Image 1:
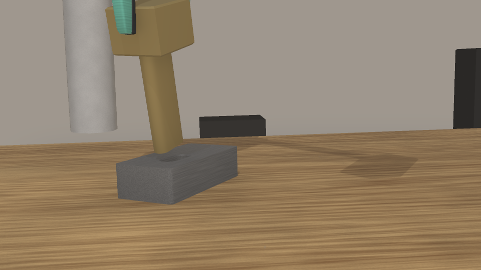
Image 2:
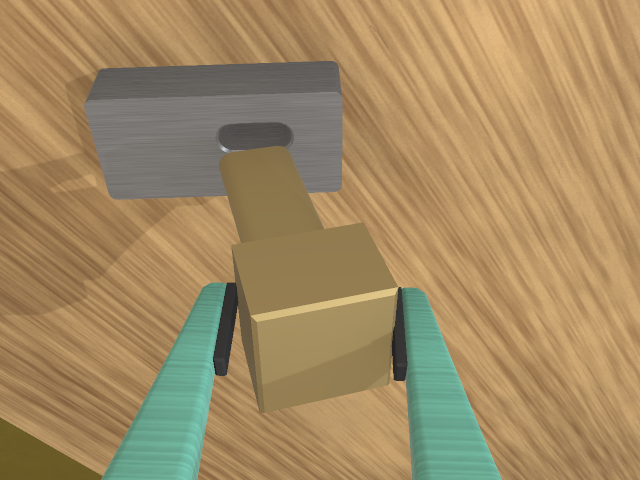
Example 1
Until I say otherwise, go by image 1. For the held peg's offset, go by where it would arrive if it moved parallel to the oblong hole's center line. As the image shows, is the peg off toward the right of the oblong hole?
No

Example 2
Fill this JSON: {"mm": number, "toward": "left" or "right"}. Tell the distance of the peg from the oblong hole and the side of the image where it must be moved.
{"mm": 3.3, "toward": "right"}

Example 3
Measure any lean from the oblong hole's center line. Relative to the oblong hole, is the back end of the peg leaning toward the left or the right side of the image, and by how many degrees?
Toward the left side, 5 degrees

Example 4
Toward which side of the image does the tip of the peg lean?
Right

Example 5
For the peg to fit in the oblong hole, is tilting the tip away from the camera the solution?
No

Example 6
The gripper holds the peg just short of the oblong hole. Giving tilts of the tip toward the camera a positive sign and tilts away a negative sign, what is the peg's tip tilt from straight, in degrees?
-13°

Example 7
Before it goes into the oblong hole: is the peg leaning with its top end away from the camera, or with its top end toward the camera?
toward

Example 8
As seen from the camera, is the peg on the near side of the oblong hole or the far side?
far

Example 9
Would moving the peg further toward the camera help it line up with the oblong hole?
Yes

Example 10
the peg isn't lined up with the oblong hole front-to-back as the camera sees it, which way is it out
back, away from the camera
